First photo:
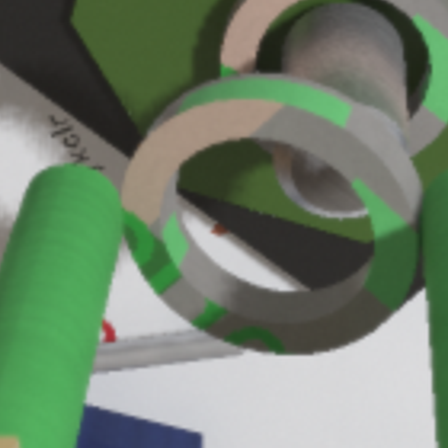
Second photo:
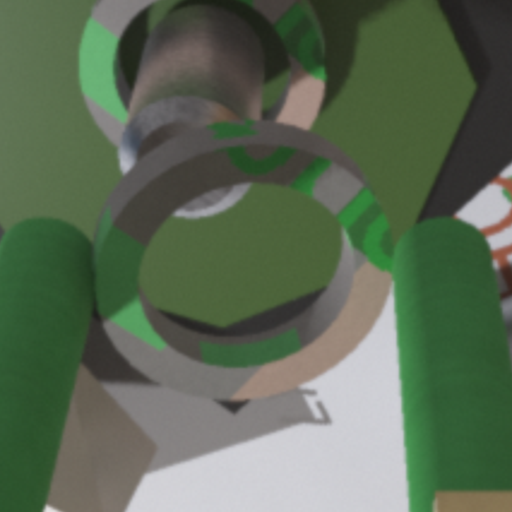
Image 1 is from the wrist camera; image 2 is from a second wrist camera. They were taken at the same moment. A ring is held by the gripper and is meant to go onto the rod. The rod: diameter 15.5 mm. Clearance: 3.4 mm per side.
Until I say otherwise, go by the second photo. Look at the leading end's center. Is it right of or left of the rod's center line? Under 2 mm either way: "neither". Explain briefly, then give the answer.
Leading end at [239, 249], rod at [186, 166]
Gap along the axis ≈ 12.1 mm
Pushed straight on, it lands at [245, 192]
Its miss has a component of 61.1 px right
Scale that way ≈ 8.98 px/mm
Offset = 61.1 / 8.98 = 6.8 mm
=> Right

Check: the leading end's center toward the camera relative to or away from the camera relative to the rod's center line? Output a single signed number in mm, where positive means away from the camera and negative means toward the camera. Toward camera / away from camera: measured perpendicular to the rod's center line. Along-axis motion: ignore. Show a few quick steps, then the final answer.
The second photo: leading end at [239, 249], rod at [186, 166]
The first photo: leading end at [279, 203], rod at [341, 170]
Let g be the gap along the axis, d the offset away from the second photo's camera, and s the offset to the right in the second photo
s ≈ 6.8 mm
In the second photo it looks 7.7 mm out along the axis: 0.49 g + 0.87 d - 0.04 s = 7.7
In the first photo it looks 3.5 mm out along the axis: 0.52 g - 0.85 d - 0.12 s = 3.5
Solving: g = 12.1 mm, d = 2.3 mm
=> 2.3

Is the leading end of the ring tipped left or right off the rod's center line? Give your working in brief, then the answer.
Leading end at [239, 249]
10 mm back along its center line: [254, 301]
If it were straight, that would be at [234, 303]
The difference has a component of 19.2 px right
At about 10.06 px/mm, that's 19.2 / 10.06 = 1.9 mm
Its rear end leans asin(1.9 / 10) = 11° that way, so its leading end points left
=> Left

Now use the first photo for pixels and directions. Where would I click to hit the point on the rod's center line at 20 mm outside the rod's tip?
[340, 274]

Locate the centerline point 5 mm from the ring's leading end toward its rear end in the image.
[267, 230]

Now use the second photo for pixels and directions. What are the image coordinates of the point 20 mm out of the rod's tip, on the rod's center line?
[170, 263]

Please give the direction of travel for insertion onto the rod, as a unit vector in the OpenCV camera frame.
[0.00, -0.53, 0.85]

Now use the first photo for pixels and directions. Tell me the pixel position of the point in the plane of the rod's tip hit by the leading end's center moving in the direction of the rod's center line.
[283, 144]

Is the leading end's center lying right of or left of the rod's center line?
Left

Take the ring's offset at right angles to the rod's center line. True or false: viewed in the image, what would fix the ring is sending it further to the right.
True
